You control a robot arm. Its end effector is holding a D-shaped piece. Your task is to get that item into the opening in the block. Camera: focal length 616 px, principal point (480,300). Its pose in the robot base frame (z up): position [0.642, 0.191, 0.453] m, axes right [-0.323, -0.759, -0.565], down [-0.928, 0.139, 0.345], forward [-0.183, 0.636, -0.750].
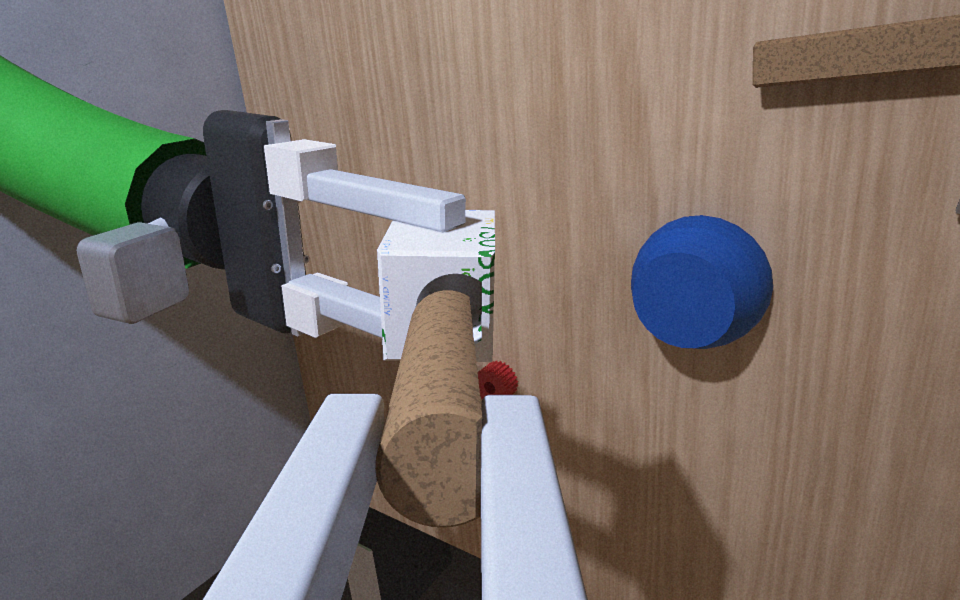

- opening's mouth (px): (456,311)
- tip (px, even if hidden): (447,326)
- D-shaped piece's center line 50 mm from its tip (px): (446,374)
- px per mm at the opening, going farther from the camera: 2.4
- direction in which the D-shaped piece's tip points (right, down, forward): [-0.04, -0.24, 0.97]
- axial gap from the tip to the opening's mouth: 11.3 mm
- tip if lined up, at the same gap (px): (454,324)
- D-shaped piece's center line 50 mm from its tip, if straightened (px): (436,400)

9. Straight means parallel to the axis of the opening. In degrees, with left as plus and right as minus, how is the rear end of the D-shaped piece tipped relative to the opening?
-2.1°

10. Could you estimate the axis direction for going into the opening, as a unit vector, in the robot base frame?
[0.19, 0.51, -0.84]

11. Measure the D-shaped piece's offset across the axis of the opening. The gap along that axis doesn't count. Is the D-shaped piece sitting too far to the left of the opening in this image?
Yes

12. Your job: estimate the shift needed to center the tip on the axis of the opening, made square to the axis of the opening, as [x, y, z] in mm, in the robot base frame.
[-0.2, -2.2, -1.4]

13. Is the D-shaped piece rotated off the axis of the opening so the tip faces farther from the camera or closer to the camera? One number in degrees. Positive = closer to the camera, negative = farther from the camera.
-10.0

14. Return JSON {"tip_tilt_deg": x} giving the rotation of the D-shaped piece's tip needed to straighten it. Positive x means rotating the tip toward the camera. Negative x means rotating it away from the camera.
{"tip_tilt_deg": 10.0}

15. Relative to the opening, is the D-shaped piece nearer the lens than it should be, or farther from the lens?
Farther

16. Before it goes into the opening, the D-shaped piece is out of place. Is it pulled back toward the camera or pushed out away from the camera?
Pushed out
